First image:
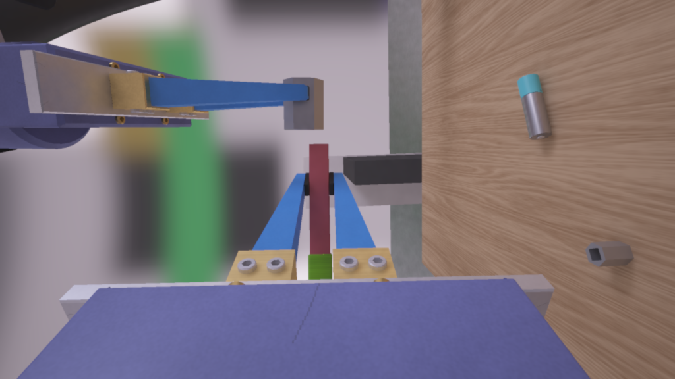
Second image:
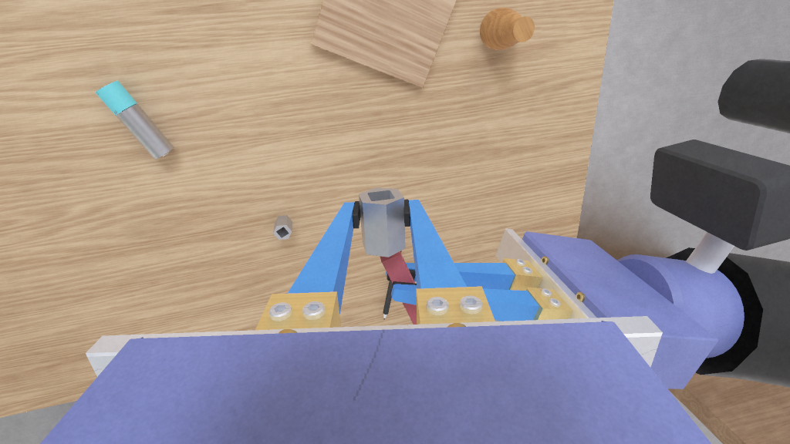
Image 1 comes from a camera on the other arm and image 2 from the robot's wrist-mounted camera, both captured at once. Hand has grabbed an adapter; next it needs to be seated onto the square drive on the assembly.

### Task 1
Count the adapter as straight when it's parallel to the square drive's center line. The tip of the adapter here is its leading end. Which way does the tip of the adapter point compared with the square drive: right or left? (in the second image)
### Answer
Left
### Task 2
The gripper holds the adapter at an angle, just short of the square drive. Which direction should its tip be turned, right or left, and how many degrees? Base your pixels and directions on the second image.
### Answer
Right, 20 degrees
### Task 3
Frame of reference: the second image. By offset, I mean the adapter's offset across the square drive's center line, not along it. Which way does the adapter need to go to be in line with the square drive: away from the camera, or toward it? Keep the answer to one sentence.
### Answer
It needs to go away from the camera.
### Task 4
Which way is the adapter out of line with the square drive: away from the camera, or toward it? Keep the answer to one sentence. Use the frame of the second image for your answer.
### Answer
It is out of line toward the camera.
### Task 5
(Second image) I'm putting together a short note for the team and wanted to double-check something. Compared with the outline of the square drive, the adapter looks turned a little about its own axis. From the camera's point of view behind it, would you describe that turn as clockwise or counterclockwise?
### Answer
Counterclockwise
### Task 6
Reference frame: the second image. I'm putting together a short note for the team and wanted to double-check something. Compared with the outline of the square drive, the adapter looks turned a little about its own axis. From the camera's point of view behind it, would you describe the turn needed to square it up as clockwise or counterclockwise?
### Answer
Clockwise
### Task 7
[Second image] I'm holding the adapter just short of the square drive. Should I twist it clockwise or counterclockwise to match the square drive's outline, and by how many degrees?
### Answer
Clockwise, 5 degrees.
